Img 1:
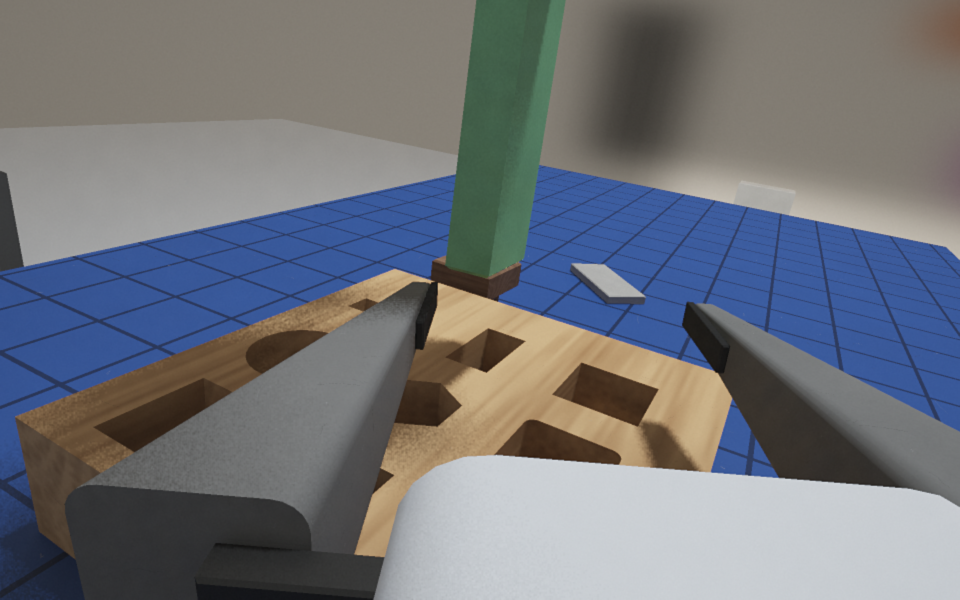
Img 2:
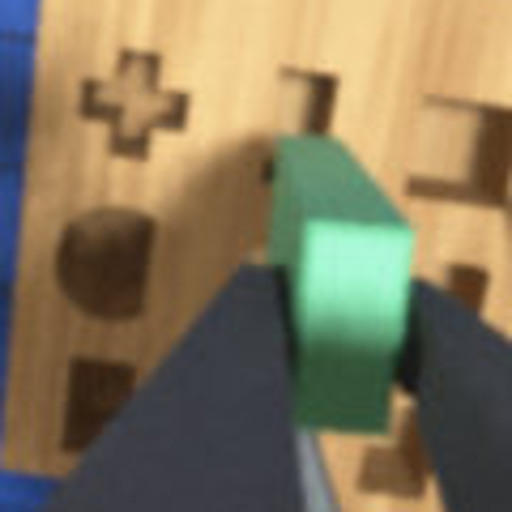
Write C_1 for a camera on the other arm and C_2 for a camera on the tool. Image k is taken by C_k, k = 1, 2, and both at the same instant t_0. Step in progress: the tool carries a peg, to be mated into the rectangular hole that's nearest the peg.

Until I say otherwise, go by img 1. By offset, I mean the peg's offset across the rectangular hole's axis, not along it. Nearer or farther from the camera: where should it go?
farther
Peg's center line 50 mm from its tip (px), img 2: (316, 236)
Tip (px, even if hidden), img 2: (302, 197)
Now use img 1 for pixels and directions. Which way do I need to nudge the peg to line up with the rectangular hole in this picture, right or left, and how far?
Right, 4.5 mm
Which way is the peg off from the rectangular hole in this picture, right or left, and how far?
Left, 4.5 mm
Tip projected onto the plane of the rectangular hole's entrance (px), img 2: (294, 168)
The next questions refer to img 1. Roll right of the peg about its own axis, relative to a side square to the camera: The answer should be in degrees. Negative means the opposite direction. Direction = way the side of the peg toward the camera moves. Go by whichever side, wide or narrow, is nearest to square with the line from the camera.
-22
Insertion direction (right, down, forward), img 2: [0.04, -0.31, 0.95]
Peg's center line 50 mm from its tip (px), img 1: (507, 111)
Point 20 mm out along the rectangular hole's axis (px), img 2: (304, 142)
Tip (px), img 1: (486, 265)
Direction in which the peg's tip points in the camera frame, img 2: [0.05, -0.25, 0.97]
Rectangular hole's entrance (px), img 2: (300, 129)
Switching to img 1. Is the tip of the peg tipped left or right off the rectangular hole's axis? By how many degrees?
0°
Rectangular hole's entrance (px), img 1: (487, 348)
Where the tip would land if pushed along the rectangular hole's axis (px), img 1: (473, 359)
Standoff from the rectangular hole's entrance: 36.5 mm
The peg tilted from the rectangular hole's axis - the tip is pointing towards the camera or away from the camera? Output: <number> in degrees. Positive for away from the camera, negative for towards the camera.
-4
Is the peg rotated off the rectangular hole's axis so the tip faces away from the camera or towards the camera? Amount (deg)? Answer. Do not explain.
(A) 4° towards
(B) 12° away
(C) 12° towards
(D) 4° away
A
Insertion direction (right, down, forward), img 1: [-0.12, 0.92, 0.38]
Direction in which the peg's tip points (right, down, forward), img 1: [-0.13, 0.94, 0.32]
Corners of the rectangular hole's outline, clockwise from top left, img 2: (279, 66), (340, 75), (319, 191), (260, 182)
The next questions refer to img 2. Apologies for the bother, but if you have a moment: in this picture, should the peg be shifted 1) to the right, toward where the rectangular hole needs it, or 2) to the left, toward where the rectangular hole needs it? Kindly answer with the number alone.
1
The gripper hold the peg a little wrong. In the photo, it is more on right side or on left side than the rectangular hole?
Left side
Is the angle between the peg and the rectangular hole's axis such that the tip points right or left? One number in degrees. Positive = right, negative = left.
1
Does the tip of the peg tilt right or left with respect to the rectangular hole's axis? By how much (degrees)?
Right, 1°
